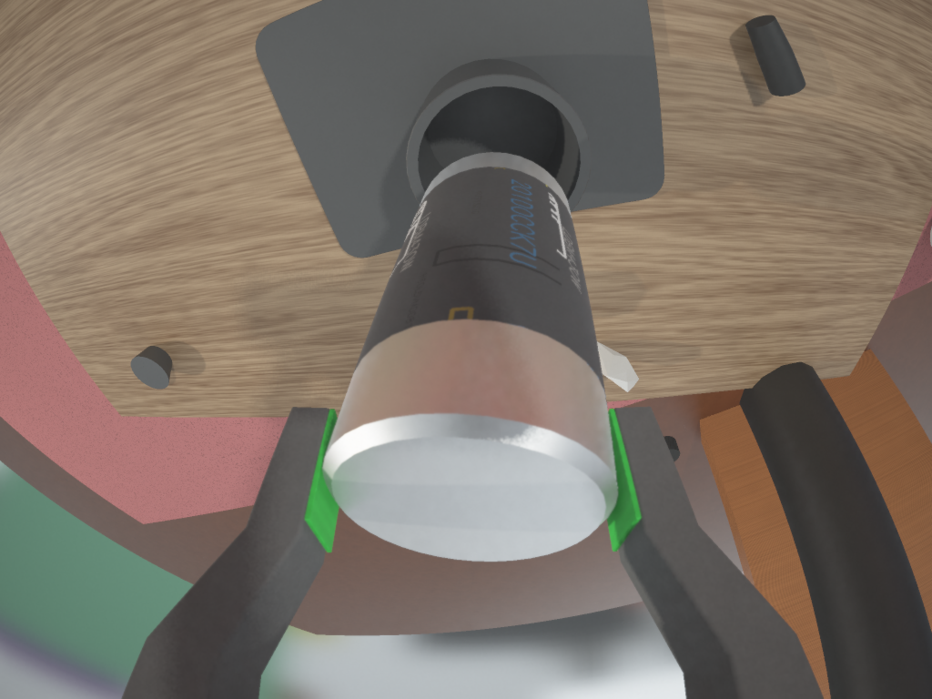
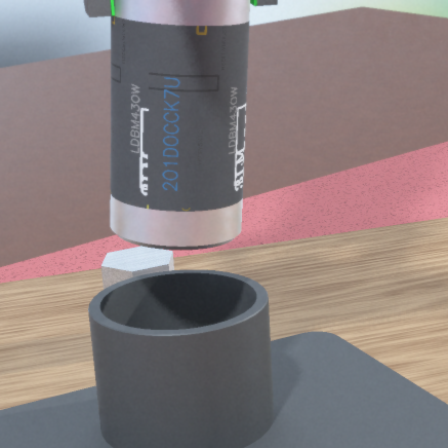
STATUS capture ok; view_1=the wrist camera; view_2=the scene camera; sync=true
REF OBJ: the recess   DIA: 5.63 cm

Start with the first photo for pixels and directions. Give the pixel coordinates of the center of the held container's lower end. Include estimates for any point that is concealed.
(495, 220)
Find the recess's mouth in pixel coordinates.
(500, 165)
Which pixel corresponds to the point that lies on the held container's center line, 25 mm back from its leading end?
(491, 263)
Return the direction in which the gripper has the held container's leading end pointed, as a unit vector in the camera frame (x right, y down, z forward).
[0.09, -0.69, 0.72]
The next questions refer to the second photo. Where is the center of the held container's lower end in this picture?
(176, 232)
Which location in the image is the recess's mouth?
(178, 299)
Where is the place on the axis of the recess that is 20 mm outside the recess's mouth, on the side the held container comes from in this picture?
(174, 247)
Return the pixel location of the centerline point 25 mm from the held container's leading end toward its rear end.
(177, 164)
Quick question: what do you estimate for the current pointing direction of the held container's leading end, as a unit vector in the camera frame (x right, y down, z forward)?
[-0.06, 0.94, 0.34]
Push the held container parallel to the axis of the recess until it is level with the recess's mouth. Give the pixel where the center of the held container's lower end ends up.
(180, 288)
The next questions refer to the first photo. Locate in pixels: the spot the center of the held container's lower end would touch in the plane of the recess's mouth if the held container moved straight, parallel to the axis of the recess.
(491, 193)
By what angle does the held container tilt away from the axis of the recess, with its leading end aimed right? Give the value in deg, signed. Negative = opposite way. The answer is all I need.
+5
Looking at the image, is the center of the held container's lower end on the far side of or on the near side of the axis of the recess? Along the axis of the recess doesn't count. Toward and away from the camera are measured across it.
Far side
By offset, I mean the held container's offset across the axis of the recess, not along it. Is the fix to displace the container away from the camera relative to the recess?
No
